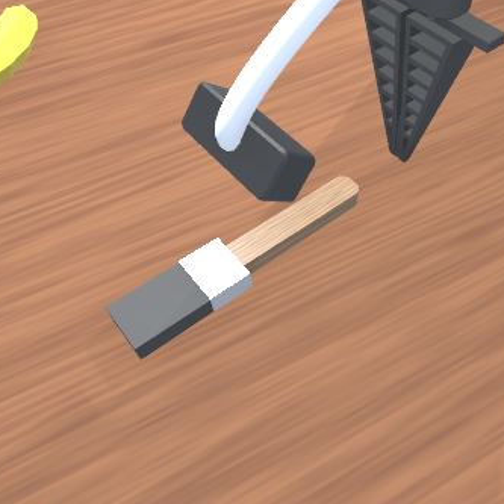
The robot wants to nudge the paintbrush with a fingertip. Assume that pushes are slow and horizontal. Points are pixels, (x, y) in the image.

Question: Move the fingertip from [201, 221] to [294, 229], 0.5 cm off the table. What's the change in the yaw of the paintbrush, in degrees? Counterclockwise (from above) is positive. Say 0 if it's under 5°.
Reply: -13
